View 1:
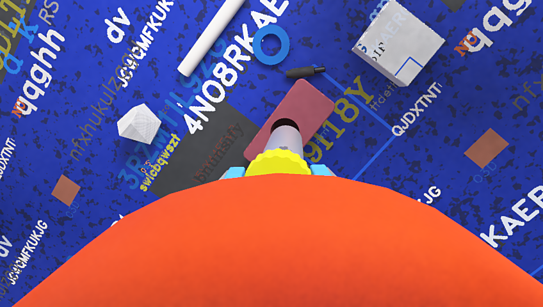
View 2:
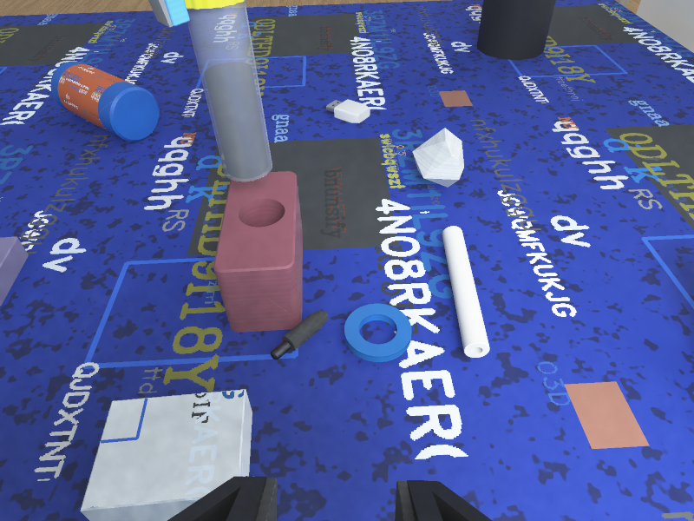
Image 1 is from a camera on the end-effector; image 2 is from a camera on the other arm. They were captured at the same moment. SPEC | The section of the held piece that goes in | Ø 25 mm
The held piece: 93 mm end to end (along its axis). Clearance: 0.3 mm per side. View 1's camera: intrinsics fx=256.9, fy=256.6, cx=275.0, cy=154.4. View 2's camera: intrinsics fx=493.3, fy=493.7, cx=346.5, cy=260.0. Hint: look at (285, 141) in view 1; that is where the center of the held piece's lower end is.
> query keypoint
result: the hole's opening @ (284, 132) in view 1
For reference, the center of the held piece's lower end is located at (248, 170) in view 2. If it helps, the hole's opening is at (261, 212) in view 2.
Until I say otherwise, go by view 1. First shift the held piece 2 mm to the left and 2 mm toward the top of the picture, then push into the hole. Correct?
Yes. It's already straight, so go ahead.
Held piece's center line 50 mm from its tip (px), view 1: (282, 160)
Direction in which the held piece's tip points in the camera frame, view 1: [0.08, -0.28, 0.96]
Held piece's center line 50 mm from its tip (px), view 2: (228, 73)
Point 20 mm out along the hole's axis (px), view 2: (256, 182)
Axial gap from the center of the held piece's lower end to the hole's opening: 27 mm
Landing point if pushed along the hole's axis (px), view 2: (256, 212)
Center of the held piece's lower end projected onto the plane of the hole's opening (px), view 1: (287, 135)

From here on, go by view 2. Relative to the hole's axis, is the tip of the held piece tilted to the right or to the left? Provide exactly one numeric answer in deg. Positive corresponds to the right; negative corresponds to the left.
1
